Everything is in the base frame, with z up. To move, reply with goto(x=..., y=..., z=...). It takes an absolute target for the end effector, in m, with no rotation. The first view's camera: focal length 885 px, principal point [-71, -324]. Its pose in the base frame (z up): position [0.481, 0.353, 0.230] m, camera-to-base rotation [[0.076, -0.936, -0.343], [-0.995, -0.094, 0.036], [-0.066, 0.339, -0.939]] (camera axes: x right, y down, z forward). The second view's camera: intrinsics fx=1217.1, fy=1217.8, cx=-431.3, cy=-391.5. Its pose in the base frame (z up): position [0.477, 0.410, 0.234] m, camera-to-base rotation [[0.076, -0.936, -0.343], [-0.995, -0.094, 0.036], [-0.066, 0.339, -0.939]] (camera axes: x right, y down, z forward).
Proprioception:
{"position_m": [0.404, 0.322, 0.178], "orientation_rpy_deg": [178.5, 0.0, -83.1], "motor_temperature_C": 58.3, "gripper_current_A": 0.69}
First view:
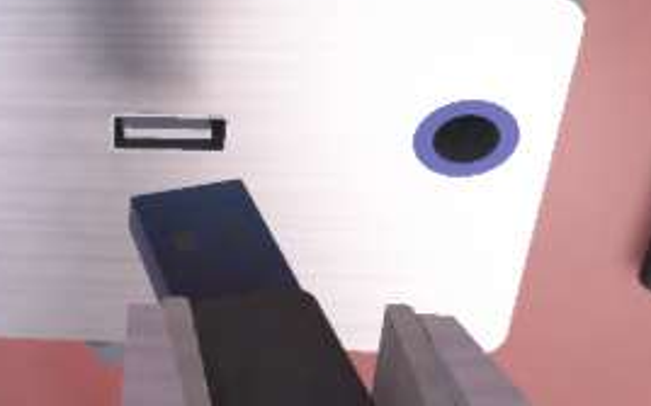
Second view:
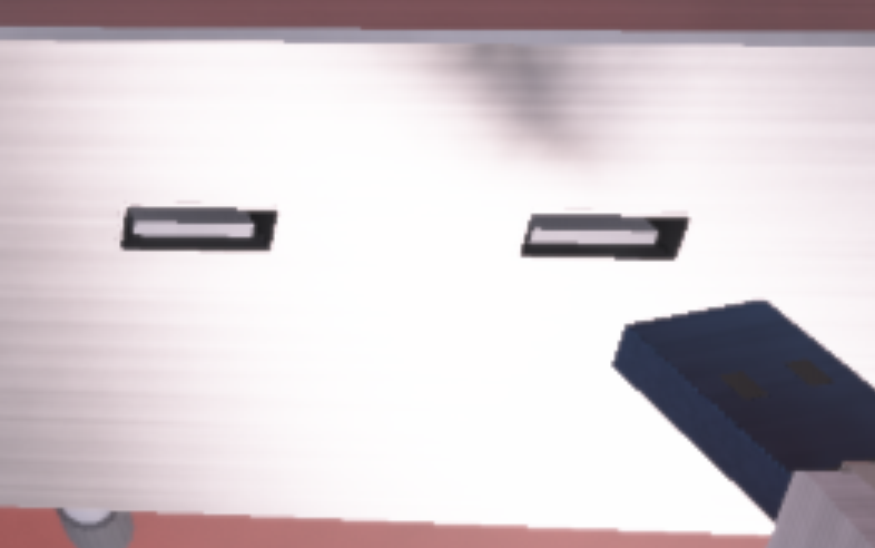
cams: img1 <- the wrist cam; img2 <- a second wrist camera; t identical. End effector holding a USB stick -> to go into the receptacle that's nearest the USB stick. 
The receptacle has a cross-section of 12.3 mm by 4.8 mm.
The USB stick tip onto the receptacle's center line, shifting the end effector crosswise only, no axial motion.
goto(x=0.404, y=0.322, z=0.178)
